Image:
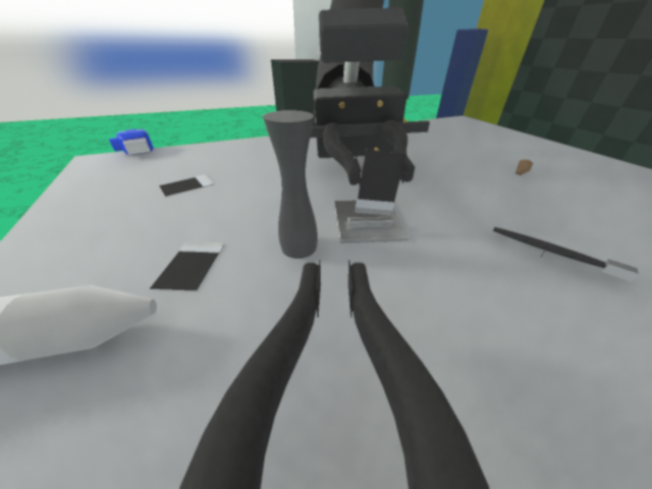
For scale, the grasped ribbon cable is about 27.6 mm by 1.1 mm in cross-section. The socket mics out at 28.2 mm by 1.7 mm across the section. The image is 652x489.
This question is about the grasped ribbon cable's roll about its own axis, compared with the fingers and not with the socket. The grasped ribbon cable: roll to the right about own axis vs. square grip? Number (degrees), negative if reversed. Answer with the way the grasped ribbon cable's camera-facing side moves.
1
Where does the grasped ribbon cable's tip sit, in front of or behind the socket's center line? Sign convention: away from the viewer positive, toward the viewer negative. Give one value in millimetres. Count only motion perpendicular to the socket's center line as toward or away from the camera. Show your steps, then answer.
Tip at (373, 213), socket at (370, 218)
Gap along the axis ≈ 6.8 mm
Pushed straight in, it lands at (372, 221)
Its miss has a component of 2.6 px toward the viewer
Scale that way ≈ 0.71 px/mm
Offset = 2.6 / 0.71 = 3.7 mm
Answer: -3.7
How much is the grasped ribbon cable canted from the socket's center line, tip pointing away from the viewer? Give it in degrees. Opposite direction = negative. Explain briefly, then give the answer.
If it were straight, the grasped ribbon cable would be seen about 59° from end-on
It's seen about 70° from end-on
Its top leans 70 - 59 = 11° away from the viewer, so its tip points toward the viewer
Answer: -11
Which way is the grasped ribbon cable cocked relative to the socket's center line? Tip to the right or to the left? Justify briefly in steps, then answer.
Tip at (373, 213)
30 mm back along its center line: (381, 172)
If it were straight, that would be at (378, 174)
The difference has a component of 3.3 px to the right
At about 1.5 px/mm, that's 3.3 / 1.5 = 2.2 mm
Its top leans asin(2.2 / 30) = 4° that way, so its tip points to the left
Answer: left
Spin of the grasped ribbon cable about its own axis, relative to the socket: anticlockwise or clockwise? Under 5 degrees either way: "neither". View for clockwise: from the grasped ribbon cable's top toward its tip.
neither
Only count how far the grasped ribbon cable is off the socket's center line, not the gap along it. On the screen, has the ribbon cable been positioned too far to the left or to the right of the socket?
It has been positioned too far to the right.
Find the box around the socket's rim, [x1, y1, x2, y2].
[352, 217, 389, 219]
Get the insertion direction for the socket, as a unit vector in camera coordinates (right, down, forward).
[-0.02, 0.78, 0.62]
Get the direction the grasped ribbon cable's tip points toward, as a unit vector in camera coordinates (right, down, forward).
[-0.13, 0.87, 0.47]
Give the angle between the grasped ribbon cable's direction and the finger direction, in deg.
77 degrees
